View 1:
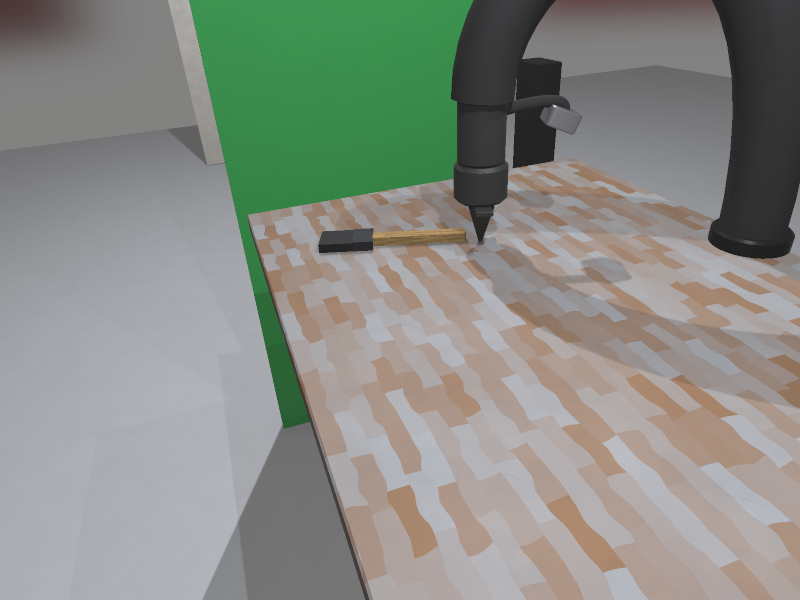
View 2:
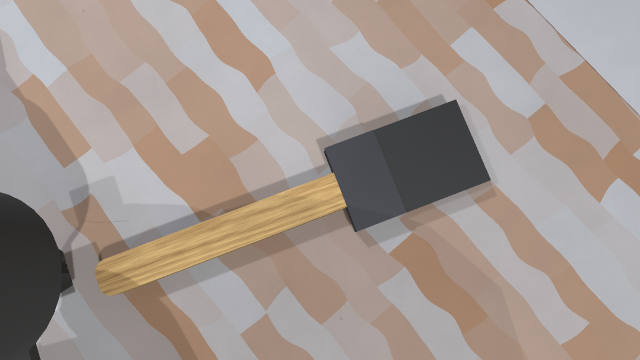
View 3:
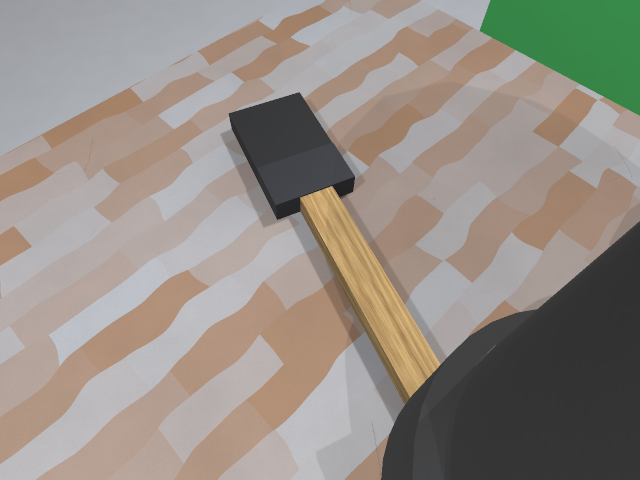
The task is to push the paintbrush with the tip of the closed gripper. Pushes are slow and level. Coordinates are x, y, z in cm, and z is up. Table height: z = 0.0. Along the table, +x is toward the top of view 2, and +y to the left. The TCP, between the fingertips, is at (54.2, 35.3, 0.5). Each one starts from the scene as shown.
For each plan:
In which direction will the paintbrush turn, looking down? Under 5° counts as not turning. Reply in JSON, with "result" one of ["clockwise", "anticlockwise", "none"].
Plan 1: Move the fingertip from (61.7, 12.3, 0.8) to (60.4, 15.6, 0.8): {"result": "none"}
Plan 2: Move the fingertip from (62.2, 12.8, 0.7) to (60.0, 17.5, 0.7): {"result": "none"}
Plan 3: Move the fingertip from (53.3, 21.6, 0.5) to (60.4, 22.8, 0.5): {"result": "clockwise"}
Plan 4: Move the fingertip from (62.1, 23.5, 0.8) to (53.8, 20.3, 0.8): {"result": "clockwise"}
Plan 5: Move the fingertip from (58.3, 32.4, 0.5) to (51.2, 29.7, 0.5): {"result": "anticlockwise"}
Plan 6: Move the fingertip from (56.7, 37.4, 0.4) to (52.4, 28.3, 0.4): {"result": "anticlockwise"}
